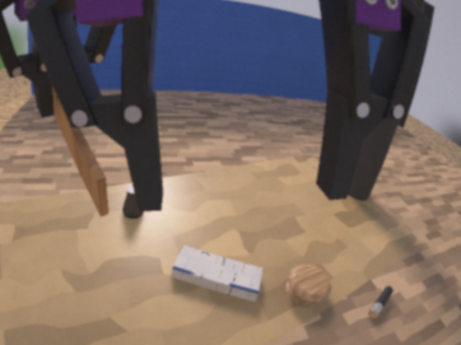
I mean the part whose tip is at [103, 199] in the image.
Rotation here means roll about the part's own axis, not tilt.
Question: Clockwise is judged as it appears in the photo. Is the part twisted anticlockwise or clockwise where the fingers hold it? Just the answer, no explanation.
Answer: anticlockwise
